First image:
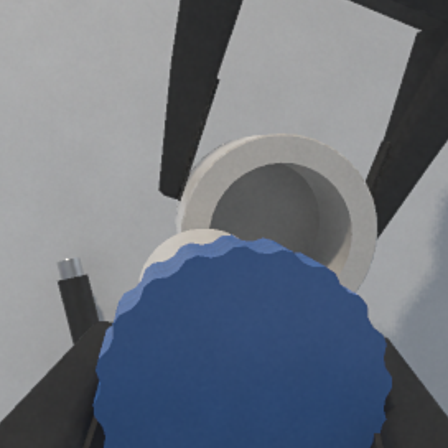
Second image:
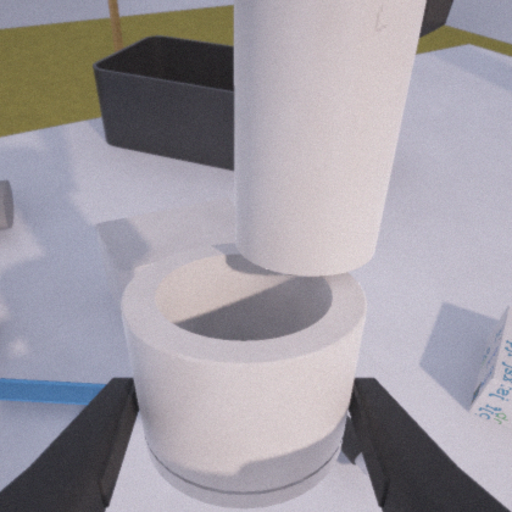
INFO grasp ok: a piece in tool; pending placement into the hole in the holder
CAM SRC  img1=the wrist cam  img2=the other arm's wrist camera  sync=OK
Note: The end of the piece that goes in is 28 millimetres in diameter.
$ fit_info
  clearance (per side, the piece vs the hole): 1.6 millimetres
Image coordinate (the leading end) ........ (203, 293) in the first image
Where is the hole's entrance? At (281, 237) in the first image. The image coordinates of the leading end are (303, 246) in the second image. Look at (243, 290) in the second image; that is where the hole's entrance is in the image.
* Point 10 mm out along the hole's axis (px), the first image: (291, 244)
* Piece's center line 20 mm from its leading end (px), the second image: (314, 140)
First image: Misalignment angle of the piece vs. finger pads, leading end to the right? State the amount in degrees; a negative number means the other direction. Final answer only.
-9
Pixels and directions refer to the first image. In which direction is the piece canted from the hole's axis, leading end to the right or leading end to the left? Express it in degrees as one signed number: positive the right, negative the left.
0
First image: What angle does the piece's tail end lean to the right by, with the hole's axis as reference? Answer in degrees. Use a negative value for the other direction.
0
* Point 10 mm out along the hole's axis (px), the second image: (243, 236)
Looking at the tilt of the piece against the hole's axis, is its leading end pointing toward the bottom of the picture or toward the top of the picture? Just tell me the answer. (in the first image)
Down
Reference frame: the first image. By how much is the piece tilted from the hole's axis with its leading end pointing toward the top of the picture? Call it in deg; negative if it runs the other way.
-2
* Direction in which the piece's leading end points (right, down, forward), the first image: [-0.14, -0.20, 0.97]
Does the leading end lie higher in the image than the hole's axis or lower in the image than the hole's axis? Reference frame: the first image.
Lower
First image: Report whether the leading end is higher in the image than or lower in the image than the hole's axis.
Lower
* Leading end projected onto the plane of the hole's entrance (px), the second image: (303, 251)
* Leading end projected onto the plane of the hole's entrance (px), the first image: (203, 292)
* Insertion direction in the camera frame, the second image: [0.00, 0.79, 0.61]
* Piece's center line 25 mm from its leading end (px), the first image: (215, 321)
